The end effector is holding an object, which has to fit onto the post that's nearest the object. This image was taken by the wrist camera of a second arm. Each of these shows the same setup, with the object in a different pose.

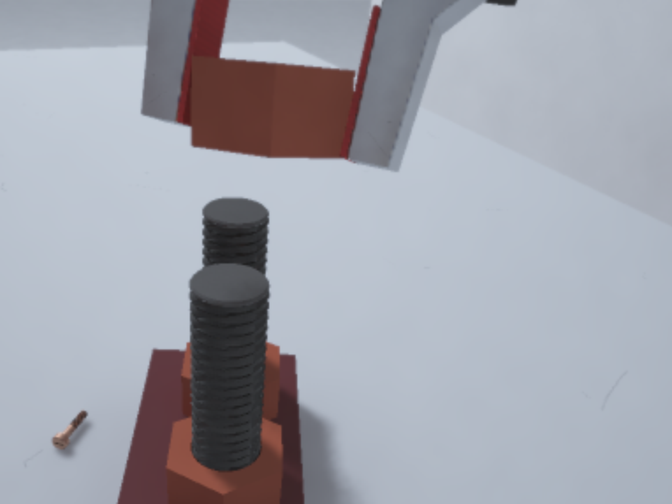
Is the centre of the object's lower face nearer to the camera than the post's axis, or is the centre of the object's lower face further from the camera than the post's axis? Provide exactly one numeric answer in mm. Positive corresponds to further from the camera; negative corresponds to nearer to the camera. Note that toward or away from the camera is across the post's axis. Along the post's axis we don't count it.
3.2
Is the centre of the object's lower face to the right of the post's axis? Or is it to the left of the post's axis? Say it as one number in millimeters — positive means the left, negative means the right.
-7.7
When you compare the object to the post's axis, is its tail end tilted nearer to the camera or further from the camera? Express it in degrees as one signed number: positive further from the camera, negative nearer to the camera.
13
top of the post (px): (229, 281)
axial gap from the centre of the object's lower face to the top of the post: 32.1 mm

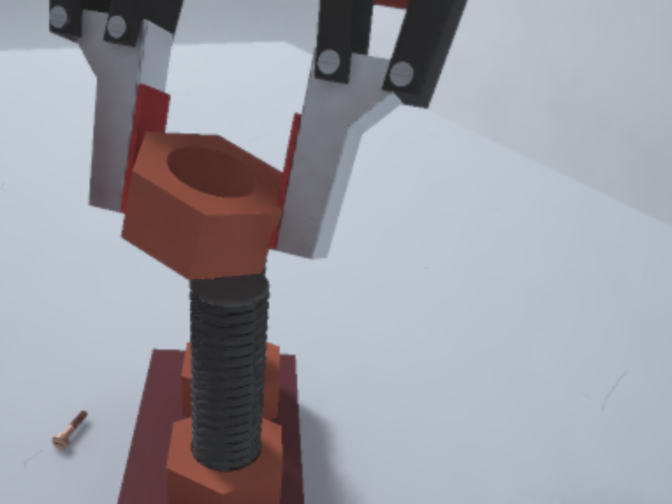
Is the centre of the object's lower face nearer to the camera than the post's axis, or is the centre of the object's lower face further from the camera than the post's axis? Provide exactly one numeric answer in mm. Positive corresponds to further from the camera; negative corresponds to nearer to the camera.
4.5
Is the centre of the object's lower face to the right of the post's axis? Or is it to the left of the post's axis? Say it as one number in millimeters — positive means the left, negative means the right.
8.0
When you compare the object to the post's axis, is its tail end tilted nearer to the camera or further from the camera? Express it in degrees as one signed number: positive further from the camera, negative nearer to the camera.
-7
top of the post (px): (229, 281)
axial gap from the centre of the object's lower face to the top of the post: 10.0 mm
